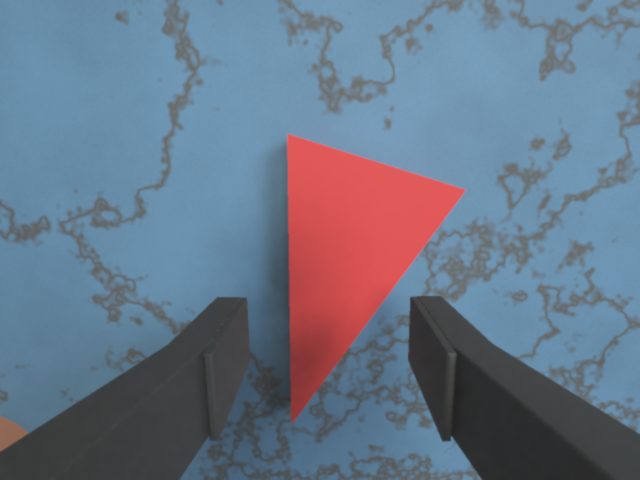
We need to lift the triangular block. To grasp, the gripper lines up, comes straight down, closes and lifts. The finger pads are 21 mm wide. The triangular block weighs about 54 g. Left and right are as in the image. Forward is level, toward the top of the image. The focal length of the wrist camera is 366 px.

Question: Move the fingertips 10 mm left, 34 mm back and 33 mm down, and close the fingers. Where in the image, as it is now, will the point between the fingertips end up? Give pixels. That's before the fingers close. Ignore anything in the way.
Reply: [304, 372]

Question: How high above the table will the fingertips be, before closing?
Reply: 18 mm

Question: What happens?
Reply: The fingers miss it, and close on air.

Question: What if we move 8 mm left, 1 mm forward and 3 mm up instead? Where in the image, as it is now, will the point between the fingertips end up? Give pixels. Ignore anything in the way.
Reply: [299, 328]
